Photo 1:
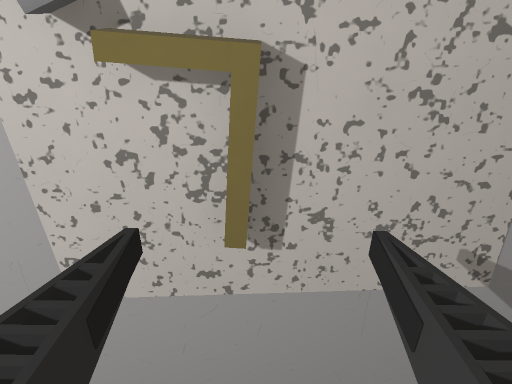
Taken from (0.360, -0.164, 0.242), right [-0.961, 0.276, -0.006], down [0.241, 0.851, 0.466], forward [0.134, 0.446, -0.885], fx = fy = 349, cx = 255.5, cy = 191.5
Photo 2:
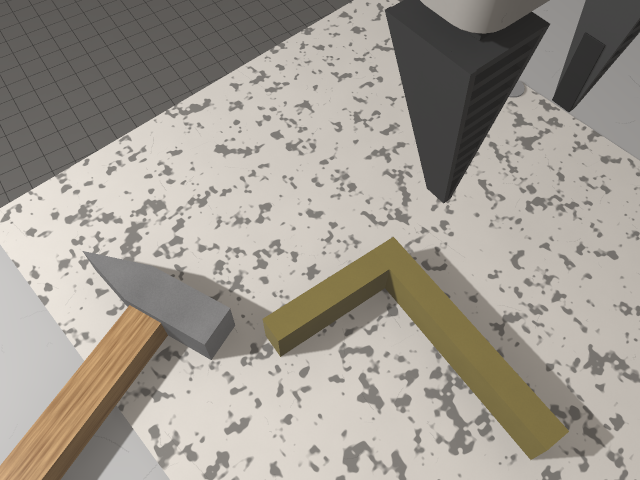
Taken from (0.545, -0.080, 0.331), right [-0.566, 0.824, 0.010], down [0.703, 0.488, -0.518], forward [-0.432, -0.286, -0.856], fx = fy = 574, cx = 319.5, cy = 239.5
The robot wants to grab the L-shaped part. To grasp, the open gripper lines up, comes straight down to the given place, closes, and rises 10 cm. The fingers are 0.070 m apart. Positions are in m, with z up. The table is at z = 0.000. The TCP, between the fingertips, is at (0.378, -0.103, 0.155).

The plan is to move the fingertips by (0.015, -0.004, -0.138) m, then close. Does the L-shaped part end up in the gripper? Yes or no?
Yes

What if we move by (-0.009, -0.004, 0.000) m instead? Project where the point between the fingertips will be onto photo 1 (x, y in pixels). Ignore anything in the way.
(281, 223)

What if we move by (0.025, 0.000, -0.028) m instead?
(194, 212)

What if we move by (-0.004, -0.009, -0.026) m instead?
(260, 174)

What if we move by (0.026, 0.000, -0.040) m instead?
(196, 198)

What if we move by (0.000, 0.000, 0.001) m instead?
(255, 244)

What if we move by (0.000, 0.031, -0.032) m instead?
(276, 254)

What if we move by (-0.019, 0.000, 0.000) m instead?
(316, 227)
